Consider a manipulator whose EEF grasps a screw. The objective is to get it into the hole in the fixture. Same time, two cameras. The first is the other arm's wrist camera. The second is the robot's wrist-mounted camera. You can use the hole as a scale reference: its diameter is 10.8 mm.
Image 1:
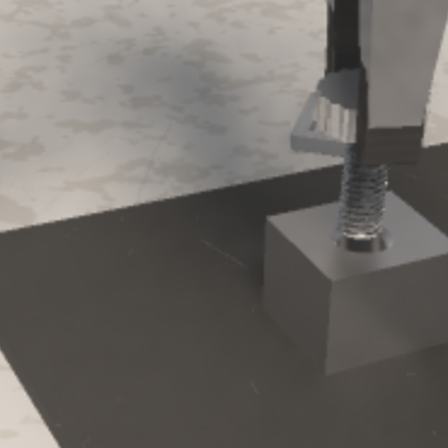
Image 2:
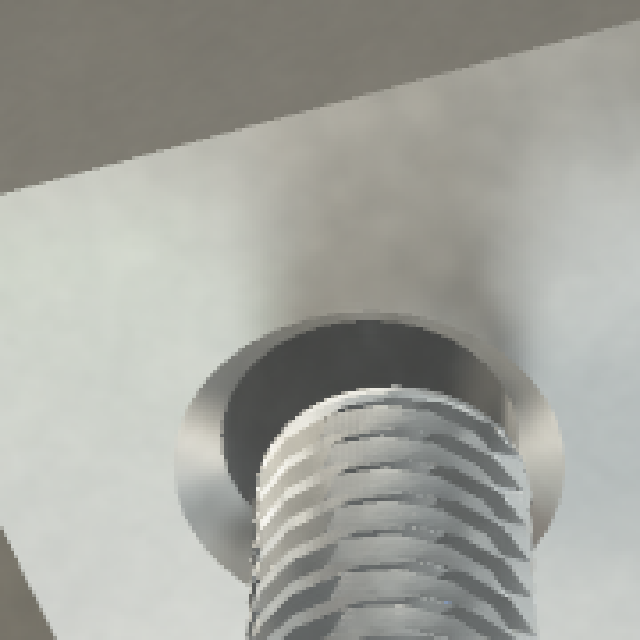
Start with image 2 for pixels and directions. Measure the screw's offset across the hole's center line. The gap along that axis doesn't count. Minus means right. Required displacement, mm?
0.8 mm

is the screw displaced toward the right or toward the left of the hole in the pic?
toward the right

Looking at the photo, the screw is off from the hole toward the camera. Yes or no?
Yes

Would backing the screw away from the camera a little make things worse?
No
